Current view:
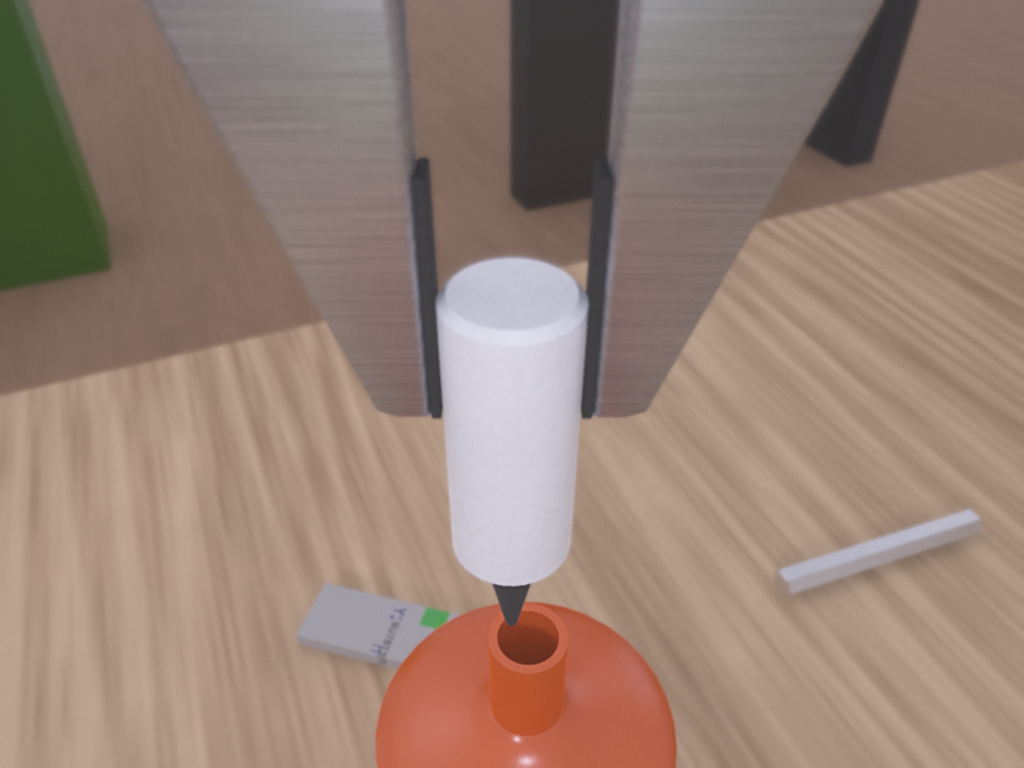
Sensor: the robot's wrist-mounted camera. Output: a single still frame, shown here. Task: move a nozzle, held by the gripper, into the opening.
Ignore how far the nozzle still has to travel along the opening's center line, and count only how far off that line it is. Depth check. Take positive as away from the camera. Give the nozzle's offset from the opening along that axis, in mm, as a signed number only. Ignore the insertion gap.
-3
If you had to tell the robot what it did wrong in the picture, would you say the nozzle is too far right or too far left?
I'd say it's too far left.
